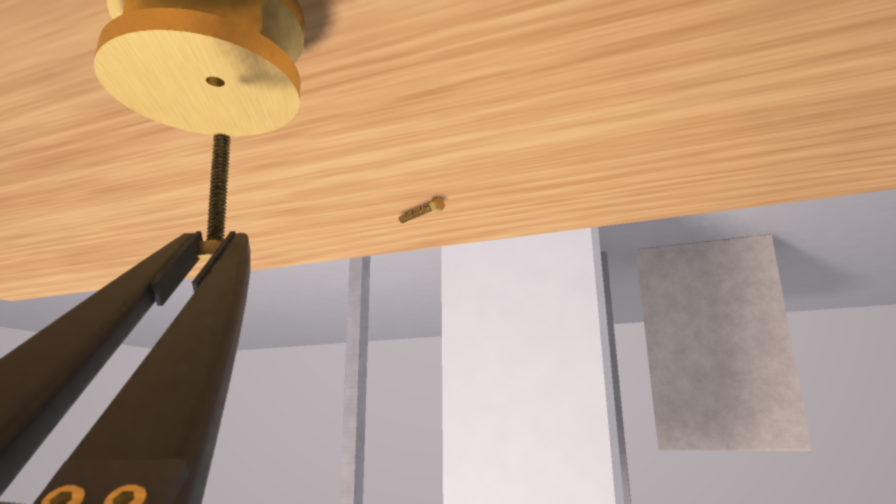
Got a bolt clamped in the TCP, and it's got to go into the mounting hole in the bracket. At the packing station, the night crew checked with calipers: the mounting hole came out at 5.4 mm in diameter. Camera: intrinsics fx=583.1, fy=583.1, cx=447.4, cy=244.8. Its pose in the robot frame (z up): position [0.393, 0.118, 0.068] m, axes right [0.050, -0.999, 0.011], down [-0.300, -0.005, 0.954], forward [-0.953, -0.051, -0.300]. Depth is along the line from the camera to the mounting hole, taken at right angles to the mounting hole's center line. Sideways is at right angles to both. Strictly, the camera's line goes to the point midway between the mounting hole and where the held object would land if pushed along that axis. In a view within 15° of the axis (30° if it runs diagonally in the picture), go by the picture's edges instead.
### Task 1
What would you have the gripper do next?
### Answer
Swing the bolt's tail end 3° left and 6° to the near side, pivoting on its tip. Move the bolt 3.5 mm left. Then slide it straight in.
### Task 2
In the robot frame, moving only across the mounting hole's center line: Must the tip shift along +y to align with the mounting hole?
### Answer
yes
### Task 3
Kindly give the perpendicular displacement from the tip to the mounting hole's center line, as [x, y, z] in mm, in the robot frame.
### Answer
[1.5, 3.2, 0.0]
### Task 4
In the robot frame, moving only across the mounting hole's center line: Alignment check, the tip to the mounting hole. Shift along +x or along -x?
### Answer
+x
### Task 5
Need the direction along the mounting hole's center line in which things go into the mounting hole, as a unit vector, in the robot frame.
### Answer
[0.00, 0.00, -1.00]
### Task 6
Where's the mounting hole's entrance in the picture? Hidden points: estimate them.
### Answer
[215, 81]
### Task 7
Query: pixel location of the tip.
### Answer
[222, 136]
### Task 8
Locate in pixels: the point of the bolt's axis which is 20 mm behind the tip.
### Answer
[217, 203]
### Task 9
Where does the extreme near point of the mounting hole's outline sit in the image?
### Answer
[215, 76]
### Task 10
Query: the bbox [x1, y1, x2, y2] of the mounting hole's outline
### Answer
[205, 76, 225, 86]
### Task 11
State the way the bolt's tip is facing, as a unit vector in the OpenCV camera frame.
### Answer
[-0.01, -0.98, 0.19]
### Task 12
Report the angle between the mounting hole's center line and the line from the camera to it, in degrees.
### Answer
59
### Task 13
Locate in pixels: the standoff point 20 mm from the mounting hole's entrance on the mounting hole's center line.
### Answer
[207, 143]
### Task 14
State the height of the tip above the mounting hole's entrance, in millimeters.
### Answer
16.8
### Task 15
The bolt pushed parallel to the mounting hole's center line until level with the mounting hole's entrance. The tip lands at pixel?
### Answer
[228, 84]
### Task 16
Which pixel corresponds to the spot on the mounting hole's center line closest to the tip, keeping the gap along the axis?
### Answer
[208, 133]
